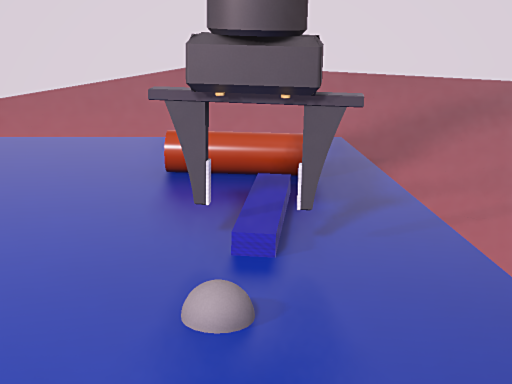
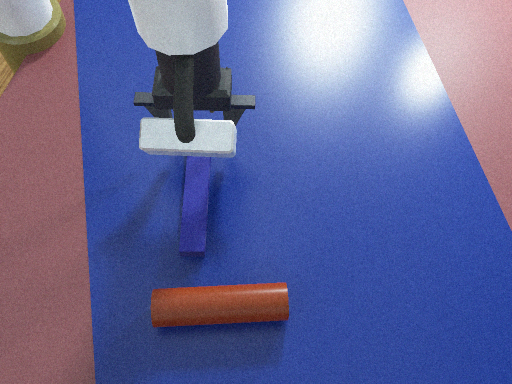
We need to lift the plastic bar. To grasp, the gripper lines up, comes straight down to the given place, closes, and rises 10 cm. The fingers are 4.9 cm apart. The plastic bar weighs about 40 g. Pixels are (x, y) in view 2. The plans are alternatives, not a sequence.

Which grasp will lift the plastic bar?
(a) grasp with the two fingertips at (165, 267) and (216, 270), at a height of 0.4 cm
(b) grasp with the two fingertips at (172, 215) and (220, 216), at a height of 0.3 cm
(b)

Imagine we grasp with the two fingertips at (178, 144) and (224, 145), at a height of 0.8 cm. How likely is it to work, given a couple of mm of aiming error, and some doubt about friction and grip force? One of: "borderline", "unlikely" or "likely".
likely

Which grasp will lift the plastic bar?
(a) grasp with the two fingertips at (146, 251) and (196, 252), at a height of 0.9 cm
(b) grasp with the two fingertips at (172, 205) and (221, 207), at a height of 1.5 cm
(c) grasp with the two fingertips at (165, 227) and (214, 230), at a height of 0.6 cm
(c)

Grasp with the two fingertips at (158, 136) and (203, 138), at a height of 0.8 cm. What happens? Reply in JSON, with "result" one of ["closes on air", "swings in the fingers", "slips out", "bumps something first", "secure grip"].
{"result": "bumps something first"}
